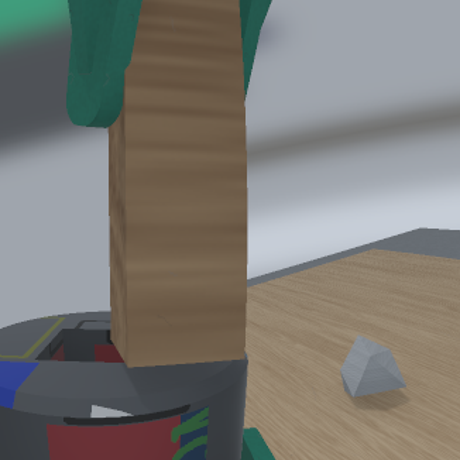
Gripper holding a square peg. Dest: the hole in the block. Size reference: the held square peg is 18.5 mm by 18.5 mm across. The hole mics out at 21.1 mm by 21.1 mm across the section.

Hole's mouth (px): (100, 344)
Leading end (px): (172, 348)
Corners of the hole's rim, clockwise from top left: (62, 328), (155, 330), (148, 363), (34, 360)
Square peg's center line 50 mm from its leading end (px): (169, 56)
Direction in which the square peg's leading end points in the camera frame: [0.01, 0.99, 0.15]
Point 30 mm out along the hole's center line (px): (95, 192)
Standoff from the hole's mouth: 4 mm
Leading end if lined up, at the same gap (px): (99, 326)
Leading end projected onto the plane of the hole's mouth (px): (172, 368)

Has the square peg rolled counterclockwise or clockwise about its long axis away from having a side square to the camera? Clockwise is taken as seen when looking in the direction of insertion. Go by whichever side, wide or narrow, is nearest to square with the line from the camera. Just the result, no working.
Counterclockwise

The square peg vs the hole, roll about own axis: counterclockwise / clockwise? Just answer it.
Counterclockwise

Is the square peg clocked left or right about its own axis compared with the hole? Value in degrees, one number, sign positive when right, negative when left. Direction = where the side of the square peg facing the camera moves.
+17

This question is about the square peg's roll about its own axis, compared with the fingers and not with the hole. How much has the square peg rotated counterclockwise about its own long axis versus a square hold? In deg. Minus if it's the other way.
-30

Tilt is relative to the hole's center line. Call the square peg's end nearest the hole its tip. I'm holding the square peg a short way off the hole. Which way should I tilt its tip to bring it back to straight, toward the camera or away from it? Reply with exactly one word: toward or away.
away

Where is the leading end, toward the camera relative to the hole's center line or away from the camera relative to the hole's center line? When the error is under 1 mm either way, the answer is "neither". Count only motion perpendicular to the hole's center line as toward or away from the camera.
Toward

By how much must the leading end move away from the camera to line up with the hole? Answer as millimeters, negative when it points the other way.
+15
